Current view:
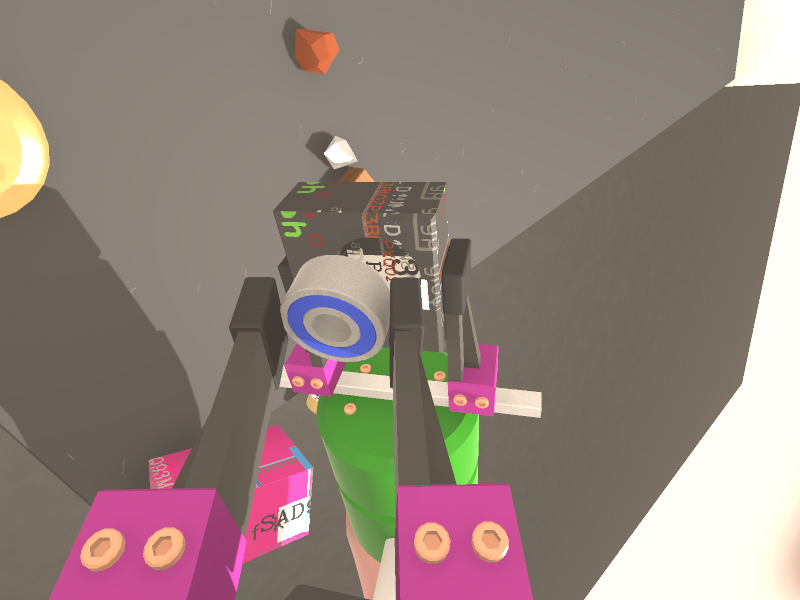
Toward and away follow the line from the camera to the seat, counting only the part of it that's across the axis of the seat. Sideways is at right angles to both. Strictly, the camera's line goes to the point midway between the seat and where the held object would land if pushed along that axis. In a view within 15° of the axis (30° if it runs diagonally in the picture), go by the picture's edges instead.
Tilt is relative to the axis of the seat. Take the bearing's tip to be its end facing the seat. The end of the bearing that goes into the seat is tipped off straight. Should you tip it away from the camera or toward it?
away
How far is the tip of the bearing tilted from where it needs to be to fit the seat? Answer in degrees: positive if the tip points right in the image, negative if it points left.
-3.1°
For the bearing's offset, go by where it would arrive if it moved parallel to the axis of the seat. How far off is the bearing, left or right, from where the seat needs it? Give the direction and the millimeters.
5.7 mm left
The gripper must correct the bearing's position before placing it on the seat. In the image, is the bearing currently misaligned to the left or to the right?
To the left
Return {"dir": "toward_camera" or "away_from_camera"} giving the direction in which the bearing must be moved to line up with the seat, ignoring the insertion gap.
{"dir": "away_from_camera"}
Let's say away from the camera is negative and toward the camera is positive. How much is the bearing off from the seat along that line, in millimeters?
+7.1 mm
